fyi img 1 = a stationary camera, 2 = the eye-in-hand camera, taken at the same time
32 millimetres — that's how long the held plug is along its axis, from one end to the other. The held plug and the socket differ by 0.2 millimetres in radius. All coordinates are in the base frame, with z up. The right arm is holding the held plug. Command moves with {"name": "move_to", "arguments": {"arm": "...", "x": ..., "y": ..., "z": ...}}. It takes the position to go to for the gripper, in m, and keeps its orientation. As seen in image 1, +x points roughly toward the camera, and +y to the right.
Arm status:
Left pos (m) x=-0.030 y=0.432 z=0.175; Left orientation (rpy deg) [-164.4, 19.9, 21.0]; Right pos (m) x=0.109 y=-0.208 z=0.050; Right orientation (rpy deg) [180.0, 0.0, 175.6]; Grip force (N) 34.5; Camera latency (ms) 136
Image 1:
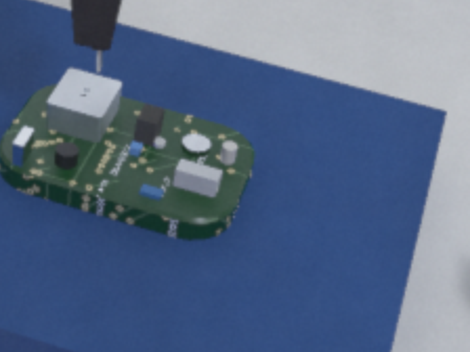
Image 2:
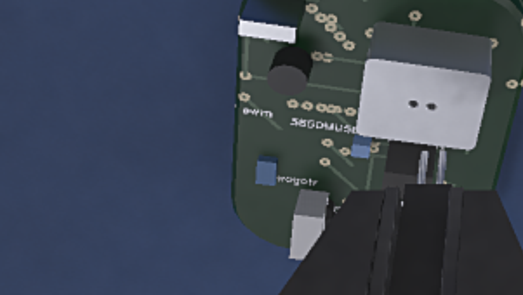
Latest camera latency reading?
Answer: 136 ms

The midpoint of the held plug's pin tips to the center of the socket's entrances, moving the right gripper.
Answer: {"name": "move_to", "arguments": {"arm": "right", "x": 0.111, "y": -0.211, "z": 0.044}}
